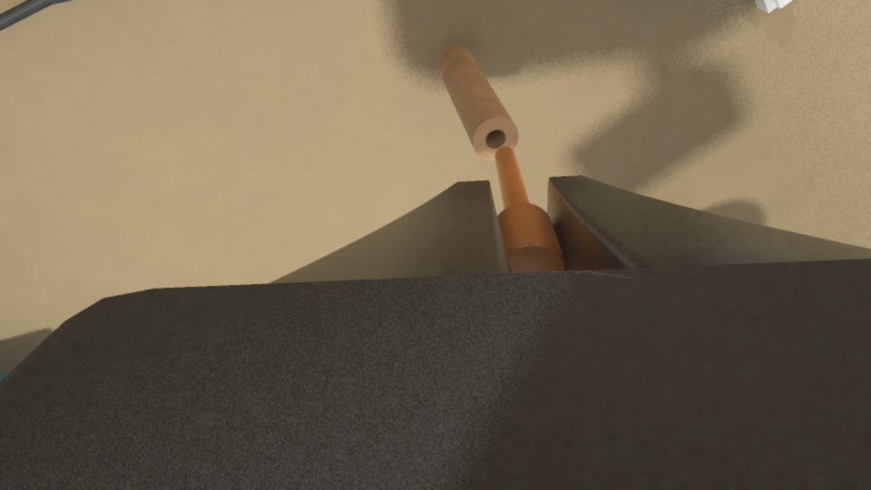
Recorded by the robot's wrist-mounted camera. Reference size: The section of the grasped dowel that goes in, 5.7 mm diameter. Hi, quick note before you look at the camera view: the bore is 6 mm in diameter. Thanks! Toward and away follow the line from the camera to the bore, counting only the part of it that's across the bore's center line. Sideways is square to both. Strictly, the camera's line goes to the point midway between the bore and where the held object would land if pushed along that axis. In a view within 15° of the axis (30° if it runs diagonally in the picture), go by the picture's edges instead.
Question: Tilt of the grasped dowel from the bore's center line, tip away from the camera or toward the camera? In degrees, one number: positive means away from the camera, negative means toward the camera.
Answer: 14.5

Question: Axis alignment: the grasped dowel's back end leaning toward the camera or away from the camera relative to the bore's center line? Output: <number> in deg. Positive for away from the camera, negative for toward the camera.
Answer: -14.5

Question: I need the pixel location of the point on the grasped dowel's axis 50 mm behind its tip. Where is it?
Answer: (524, 240)

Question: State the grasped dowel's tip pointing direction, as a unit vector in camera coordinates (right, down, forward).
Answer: [0.04, -0.46, 0.89]

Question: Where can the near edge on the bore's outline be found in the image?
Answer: (491, 131)

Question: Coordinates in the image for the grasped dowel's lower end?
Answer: (505, 156)

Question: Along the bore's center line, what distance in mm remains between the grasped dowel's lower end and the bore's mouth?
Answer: 10 mm

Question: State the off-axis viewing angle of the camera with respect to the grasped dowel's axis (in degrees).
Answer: 19.1°

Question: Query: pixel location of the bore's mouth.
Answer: (495, 139)

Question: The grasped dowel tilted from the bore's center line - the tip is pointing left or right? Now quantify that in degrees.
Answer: right, 4.9°

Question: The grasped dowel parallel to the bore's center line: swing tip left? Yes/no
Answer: yes

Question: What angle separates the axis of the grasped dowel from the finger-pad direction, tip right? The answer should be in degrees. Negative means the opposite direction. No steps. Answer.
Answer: 0.0

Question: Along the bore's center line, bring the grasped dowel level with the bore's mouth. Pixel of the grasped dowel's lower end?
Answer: (495, 139)

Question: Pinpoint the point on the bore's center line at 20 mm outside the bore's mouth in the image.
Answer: (514, 174)
